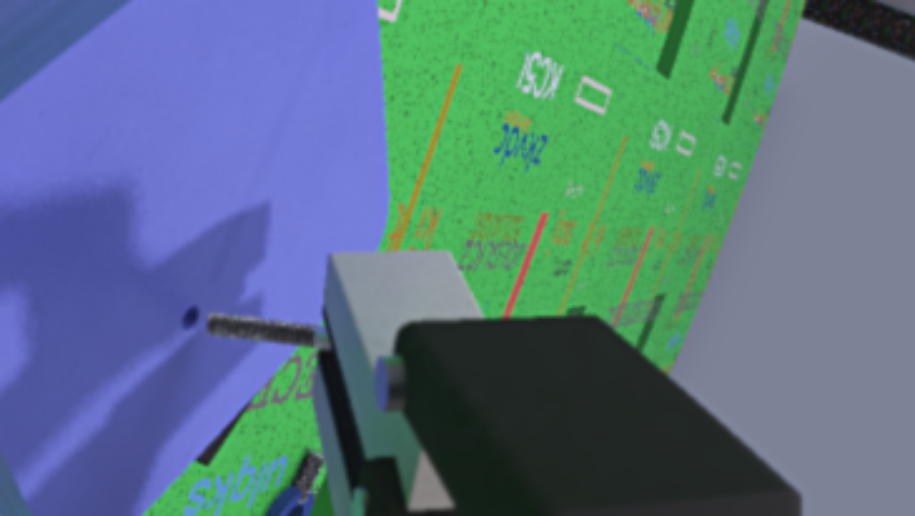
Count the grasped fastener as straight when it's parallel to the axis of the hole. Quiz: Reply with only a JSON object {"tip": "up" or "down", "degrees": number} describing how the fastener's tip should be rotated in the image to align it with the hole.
{"tip": "up", "degrees": 19.4}
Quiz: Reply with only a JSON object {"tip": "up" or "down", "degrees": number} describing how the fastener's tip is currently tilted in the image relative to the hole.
{"tip": "down", "degrees": 19.4}
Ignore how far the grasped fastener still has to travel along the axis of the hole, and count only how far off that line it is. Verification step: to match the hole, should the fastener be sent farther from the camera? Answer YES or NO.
NO
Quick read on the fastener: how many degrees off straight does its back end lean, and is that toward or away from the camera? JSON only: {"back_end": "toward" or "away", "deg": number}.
{"back_end": "away", "deg": 6.2}
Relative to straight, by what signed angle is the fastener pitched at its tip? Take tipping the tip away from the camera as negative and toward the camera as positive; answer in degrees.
+6.2°
